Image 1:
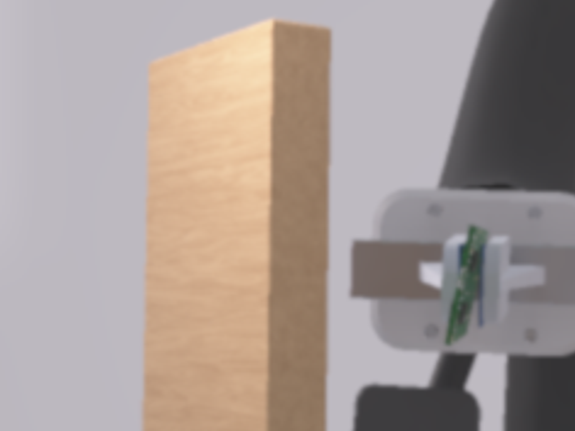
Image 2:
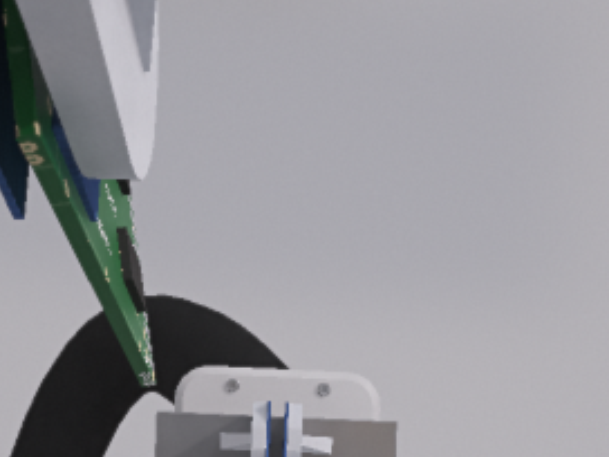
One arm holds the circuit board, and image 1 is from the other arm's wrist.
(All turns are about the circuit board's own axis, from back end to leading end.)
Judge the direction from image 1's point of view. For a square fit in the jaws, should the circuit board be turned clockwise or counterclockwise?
counterclockwise
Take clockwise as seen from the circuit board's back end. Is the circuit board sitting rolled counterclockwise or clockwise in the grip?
counterclockwise
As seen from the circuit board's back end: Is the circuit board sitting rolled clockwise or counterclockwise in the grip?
counterclockwise
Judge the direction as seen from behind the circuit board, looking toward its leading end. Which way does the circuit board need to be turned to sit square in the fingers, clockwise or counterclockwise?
clockwise
